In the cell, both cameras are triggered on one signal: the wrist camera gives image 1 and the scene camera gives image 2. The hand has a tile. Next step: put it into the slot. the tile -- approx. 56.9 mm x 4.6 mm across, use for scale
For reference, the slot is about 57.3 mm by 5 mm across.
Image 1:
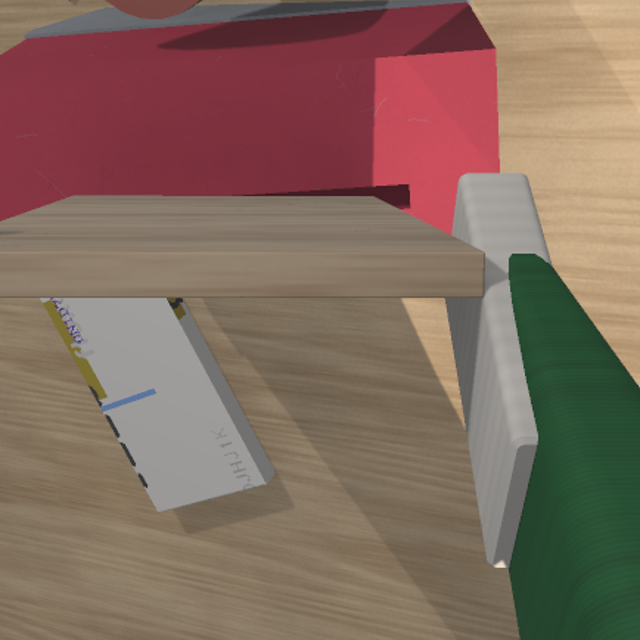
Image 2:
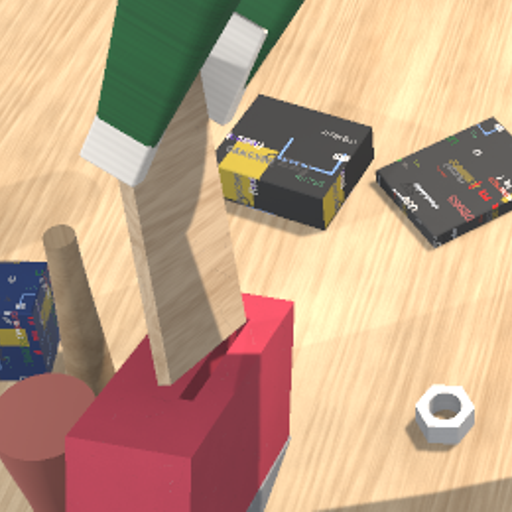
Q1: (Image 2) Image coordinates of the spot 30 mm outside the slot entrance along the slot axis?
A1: (217, 277)

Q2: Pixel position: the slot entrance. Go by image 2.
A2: (215, 356)

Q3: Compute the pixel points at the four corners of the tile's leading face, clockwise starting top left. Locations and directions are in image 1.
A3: (73, 195), (373, 196), (373, 220), (73, 219)

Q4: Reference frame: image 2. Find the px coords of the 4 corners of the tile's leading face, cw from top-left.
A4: (158, 385), (234, 322), (246, 321), (171, 385)

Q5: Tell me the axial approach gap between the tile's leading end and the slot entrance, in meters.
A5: 0.0050

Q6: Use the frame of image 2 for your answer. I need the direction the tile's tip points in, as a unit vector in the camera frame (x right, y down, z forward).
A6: [0.14, 0.97, 0.18]

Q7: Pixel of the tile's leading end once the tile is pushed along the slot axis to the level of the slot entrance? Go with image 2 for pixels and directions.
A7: (203, 365)

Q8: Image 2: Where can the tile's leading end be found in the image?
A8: (204, 352)

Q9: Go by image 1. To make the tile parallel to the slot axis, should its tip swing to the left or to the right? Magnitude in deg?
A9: 1° right

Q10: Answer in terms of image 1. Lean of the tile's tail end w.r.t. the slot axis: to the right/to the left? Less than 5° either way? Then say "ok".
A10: ok

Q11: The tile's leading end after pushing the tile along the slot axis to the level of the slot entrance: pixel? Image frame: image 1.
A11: (227, 199)

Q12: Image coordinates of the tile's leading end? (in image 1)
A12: (224, 208)

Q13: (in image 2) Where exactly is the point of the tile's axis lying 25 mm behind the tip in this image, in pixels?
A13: (190, 281)

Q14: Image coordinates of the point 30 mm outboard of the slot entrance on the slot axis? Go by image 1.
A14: (246, 264)

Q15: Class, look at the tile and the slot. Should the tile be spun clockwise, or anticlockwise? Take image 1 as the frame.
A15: anticlockwise

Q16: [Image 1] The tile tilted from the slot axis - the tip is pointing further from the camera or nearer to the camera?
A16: further

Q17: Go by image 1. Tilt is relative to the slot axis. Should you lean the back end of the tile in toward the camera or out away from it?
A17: away

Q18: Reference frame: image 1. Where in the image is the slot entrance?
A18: (262, 206)

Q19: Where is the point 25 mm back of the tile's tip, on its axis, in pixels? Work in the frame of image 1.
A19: (221, 218)

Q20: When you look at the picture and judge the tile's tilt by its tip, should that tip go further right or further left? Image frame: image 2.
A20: The tip should go further left.

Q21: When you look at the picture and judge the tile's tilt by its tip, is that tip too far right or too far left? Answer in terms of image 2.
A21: The tip is too far right.
